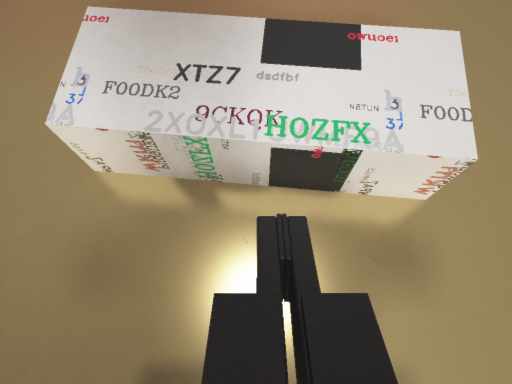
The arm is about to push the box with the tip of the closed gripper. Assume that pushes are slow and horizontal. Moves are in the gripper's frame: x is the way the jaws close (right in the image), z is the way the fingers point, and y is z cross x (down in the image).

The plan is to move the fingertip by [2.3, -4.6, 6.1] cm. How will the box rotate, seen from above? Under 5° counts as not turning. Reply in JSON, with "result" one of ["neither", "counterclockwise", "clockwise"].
{"result": "counterclockwise"}

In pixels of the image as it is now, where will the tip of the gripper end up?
[326, 71]

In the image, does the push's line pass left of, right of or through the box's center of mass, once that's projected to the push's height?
Right of it

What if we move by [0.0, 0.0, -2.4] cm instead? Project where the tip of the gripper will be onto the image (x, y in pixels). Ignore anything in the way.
[284, 280]

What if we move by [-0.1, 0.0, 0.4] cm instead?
[278, 228]

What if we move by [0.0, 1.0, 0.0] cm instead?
[279, 254]

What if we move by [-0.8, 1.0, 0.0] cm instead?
[260, 255]
